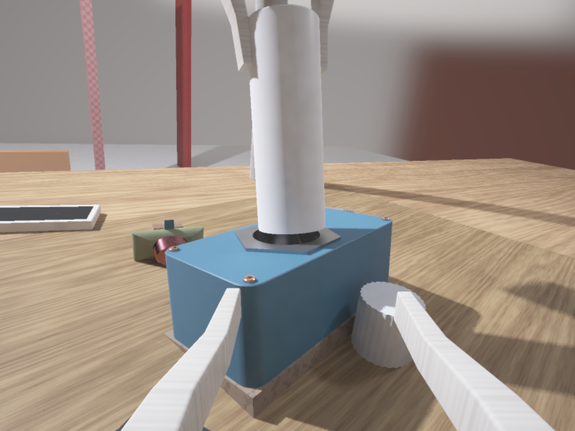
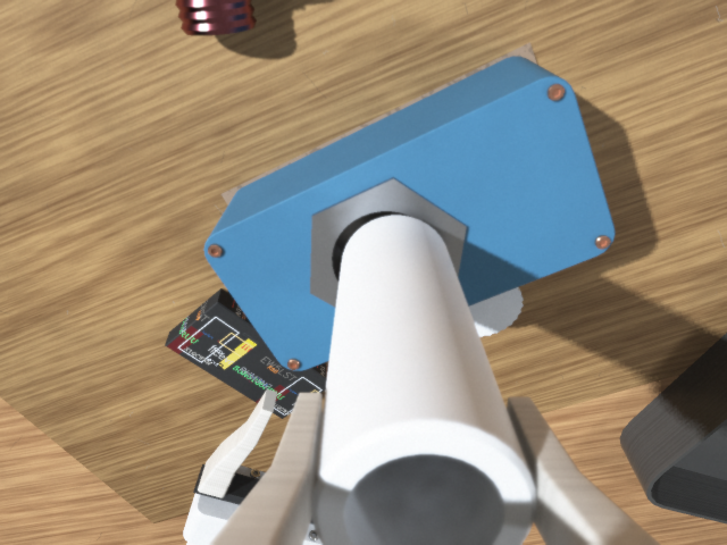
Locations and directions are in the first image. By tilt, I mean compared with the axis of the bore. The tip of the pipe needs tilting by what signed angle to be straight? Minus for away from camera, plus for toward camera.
-5°
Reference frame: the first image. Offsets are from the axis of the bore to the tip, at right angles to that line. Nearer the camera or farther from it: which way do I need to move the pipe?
Nearer the camera.
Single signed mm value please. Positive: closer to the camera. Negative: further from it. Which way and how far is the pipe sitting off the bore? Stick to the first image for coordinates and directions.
-1.0
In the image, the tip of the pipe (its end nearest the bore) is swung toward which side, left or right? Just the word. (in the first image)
right
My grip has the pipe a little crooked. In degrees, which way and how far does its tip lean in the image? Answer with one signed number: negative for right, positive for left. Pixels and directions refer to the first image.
-2°
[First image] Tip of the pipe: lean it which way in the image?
Left
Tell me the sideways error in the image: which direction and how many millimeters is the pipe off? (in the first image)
Right, 3.3 mm
